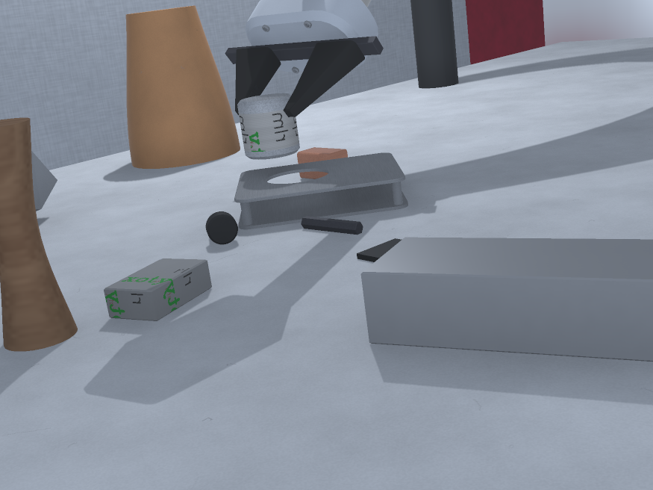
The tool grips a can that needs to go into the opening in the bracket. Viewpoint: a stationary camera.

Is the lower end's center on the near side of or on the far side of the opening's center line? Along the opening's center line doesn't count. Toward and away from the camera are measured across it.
Far side
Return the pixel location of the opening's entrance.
(297,176)
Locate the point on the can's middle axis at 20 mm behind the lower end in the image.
(268,121)
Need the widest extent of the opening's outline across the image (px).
64 px
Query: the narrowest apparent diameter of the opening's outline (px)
13 px
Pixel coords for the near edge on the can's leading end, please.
(273,158)
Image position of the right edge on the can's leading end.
(297,150)
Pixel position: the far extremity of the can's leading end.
(272,150)
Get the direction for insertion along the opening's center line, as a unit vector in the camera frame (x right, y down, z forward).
[0.12, 0.95, 0.30]
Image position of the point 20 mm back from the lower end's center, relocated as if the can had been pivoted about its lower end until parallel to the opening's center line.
(268,121)
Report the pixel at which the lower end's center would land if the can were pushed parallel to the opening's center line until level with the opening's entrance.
(275,170)
